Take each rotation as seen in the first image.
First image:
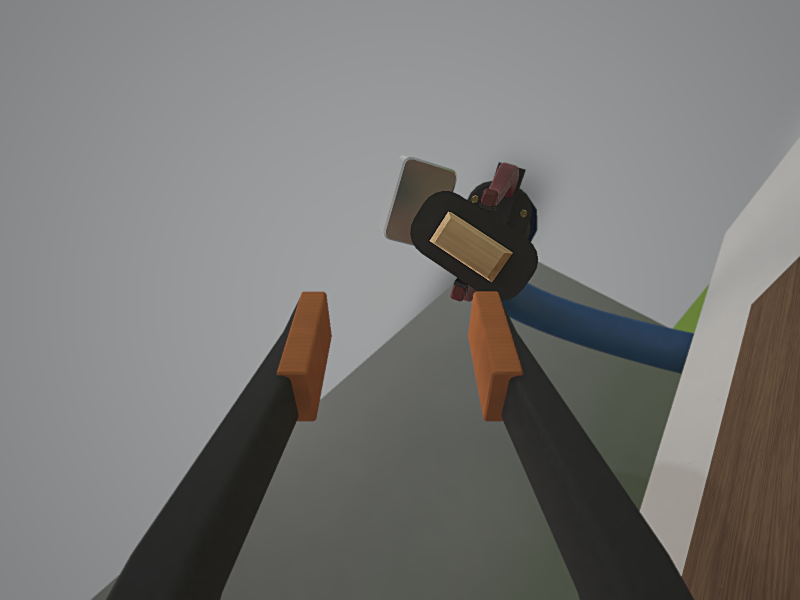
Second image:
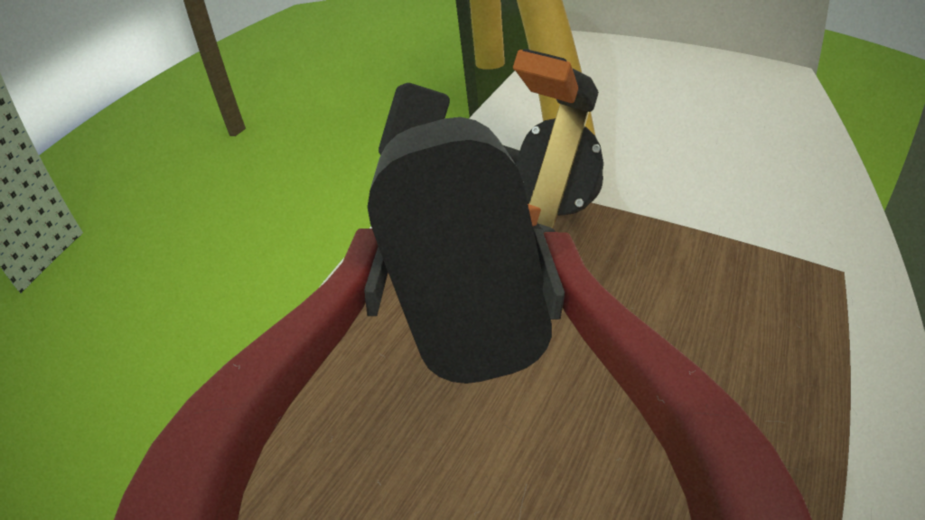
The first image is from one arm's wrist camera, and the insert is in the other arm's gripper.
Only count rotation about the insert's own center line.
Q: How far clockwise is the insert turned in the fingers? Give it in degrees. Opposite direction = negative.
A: 15.8
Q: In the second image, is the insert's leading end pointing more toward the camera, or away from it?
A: Away
